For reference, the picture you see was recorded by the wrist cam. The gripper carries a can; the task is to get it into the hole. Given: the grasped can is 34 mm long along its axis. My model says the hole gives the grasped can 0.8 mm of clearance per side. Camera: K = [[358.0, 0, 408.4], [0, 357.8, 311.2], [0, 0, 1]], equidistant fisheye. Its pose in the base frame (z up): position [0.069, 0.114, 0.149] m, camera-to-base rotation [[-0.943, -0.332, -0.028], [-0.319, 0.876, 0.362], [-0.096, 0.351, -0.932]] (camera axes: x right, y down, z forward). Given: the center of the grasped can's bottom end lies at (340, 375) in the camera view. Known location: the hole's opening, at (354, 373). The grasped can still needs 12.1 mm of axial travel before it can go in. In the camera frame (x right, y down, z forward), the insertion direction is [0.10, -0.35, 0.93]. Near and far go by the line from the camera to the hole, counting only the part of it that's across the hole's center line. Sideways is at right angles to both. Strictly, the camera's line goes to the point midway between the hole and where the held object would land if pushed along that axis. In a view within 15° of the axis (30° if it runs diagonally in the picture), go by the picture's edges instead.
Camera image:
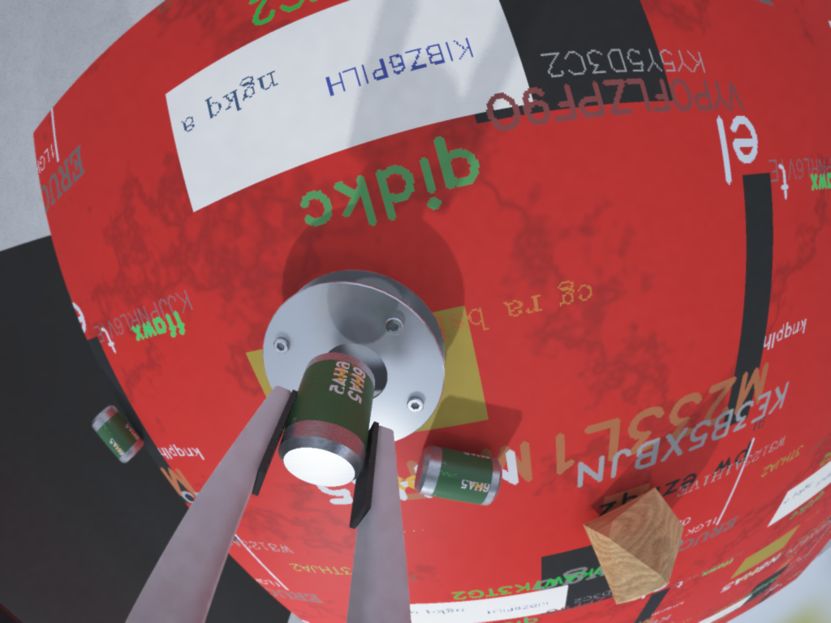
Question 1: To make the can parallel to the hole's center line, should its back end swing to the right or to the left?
left
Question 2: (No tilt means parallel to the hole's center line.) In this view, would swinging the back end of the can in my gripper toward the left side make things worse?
No
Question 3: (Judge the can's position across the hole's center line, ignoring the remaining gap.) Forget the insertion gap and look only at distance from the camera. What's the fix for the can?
Move it away from the camera.
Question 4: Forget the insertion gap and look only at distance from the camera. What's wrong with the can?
Too close to the camera.
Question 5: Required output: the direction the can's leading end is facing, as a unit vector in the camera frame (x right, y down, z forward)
[0.03, -0.55, 0.84]
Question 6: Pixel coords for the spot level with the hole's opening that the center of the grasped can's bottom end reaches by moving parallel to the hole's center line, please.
(349, 357)
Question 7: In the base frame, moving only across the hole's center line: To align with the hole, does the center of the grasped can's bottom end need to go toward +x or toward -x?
-x
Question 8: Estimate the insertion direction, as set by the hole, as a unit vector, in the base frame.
[0.00, 0.00, -1.00]
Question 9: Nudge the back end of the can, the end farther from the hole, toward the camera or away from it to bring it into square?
Toward the camera
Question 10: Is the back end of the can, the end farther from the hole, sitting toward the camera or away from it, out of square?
Away from it
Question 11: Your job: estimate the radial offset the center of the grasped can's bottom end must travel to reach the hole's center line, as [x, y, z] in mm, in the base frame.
[-3.1, 5.8, 0.0]
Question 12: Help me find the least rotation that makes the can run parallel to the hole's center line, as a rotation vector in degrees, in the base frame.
[11, 8, 0]
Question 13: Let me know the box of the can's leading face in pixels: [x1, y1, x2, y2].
[312, 353, 369, 395]
